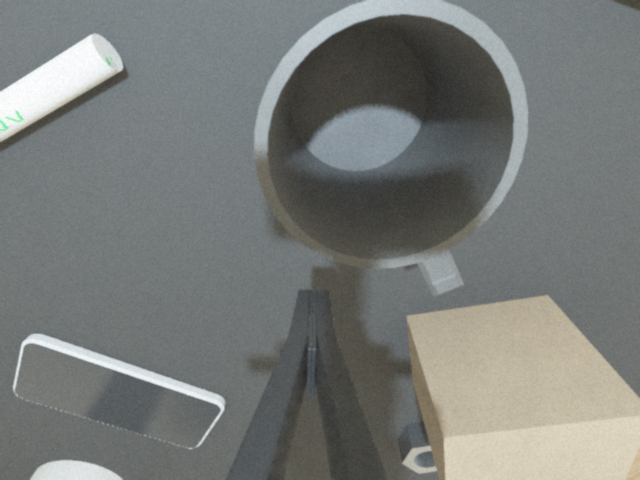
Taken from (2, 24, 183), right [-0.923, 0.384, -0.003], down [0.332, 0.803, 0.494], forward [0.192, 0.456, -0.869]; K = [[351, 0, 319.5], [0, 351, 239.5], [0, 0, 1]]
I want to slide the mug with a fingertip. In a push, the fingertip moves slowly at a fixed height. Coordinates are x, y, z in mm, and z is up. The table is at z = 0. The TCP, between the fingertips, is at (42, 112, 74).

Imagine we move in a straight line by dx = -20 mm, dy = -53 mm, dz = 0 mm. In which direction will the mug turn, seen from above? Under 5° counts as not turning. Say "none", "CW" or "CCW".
CW

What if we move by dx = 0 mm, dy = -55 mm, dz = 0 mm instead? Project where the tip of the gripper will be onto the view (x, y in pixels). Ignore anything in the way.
(247, 195)

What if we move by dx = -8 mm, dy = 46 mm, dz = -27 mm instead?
(363, 336)

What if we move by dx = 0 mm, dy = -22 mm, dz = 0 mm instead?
(290, 272)

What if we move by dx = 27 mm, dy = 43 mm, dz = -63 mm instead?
(302, 307)

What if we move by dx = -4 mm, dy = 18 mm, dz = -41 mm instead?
(334, 283)

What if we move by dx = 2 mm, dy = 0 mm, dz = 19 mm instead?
(306, 349)

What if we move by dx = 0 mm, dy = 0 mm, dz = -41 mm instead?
(314, 258)

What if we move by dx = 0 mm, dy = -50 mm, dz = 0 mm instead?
(254, 208)
